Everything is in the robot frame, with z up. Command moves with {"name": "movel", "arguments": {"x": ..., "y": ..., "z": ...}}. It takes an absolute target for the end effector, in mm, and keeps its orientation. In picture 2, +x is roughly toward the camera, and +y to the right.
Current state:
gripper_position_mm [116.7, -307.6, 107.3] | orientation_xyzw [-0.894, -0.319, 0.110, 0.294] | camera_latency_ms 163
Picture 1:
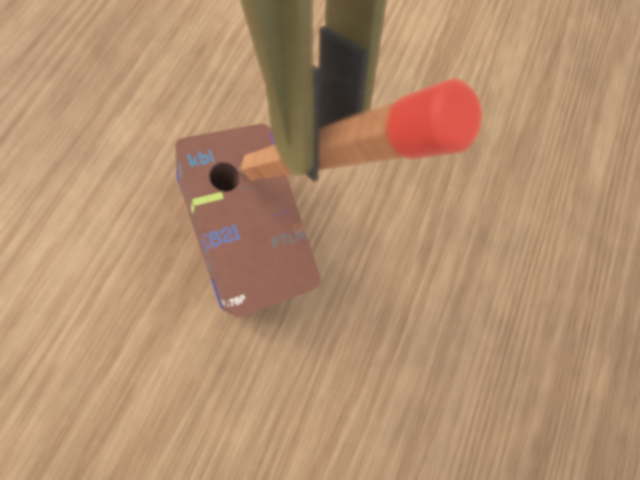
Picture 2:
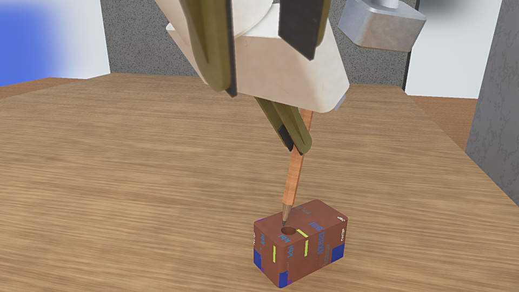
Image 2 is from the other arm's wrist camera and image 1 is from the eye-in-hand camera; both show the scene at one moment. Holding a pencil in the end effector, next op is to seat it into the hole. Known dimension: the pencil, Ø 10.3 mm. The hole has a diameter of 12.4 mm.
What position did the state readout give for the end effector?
[116.7, -307.6, 107.3]

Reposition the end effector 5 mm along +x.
{"name": "movel", "arguments": {"x": 121.7, "y": -307.6, "z": 107.3}}

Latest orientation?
[-0.894, -0.319, 0.110, 0.294]
